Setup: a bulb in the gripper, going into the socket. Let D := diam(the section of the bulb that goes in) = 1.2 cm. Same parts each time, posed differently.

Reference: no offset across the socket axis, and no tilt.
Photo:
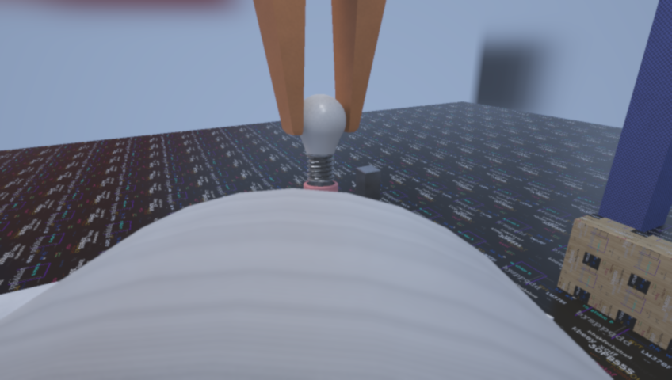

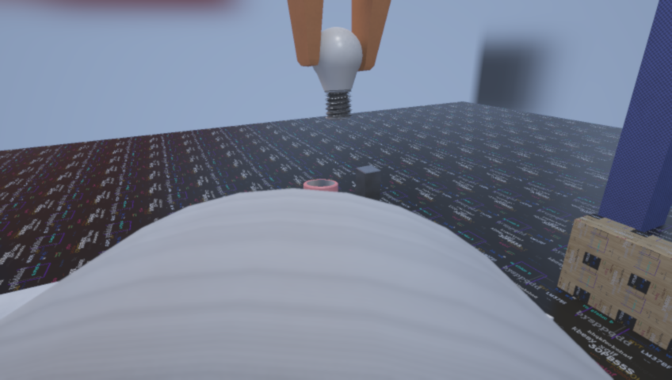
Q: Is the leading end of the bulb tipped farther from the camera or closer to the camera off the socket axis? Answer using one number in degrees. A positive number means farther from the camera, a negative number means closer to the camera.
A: 2.4
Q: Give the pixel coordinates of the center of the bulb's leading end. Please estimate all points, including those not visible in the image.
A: (339, 118)
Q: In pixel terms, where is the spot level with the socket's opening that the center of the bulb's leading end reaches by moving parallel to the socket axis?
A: (338, 180)

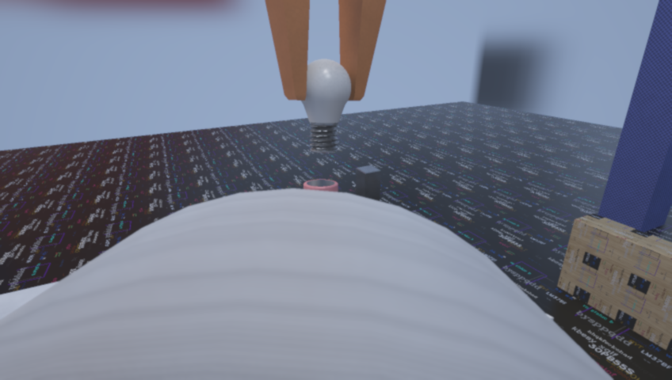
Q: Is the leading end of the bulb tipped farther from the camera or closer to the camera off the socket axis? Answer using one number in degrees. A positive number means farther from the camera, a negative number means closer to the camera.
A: 0.5
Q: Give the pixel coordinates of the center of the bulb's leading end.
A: (323, 150)
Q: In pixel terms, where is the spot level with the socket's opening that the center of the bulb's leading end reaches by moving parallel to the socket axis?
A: (324, 184)

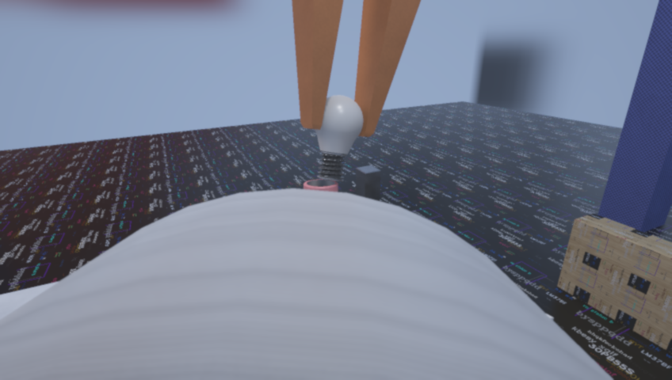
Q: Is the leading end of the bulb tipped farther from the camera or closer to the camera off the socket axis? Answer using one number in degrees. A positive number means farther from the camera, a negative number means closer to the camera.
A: -7.0
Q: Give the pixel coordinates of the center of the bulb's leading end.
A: (330, 179)
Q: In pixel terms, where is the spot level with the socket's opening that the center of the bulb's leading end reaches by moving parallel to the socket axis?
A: (330, 182)

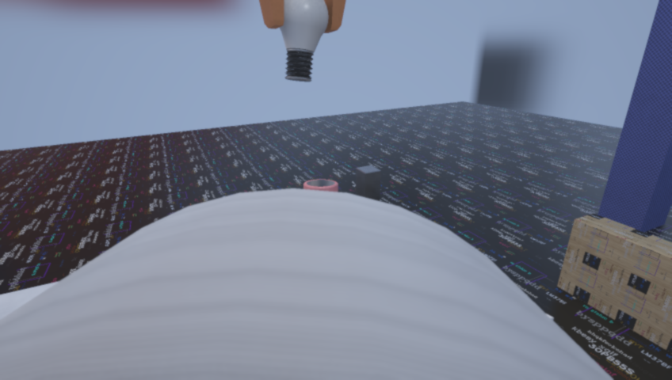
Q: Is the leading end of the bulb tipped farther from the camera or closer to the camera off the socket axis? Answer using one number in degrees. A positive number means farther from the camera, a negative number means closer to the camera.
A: -2.8
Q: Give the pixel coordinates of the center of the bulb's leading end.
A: (298, 80)
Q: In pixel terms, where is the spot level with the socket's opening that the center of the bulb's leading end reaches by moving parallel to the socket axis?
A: (300, 178)
